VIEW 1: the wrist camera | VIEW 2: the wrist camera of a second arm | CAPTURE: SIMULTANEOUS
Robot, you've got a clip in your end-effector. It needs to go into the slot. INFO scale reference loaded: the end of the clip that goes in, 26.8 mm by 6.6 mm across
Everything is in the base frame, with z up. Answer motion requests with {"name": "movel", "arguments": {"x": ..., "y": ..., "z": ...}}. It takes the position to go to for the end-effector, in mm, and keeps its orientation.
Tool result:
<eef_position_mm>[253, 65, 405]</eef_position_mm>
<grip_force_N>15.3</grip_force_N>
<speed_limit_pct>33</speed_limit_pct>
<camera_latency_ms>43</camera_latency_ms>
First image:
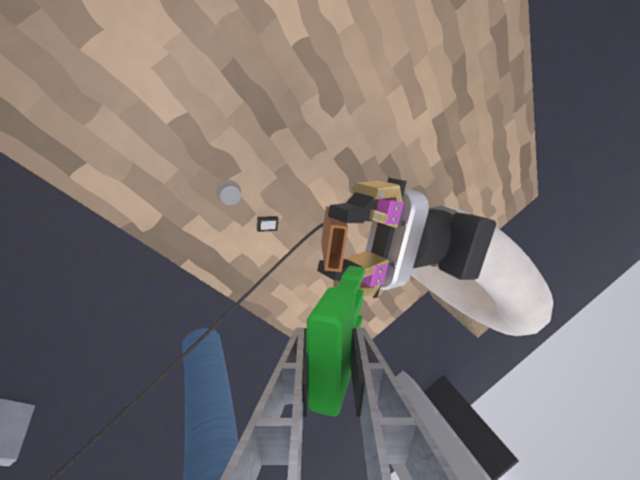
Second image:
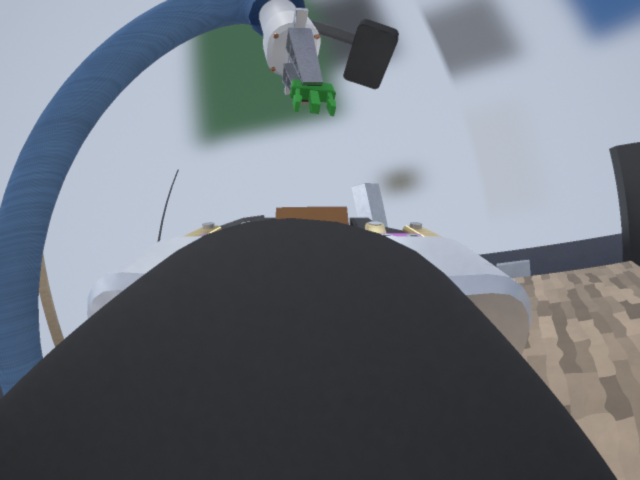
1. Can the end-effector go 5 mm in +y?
{"name": "movel", "arguments": {"x": 253, "y": 70, "z": 405}}
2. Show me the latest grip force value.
15.3 N
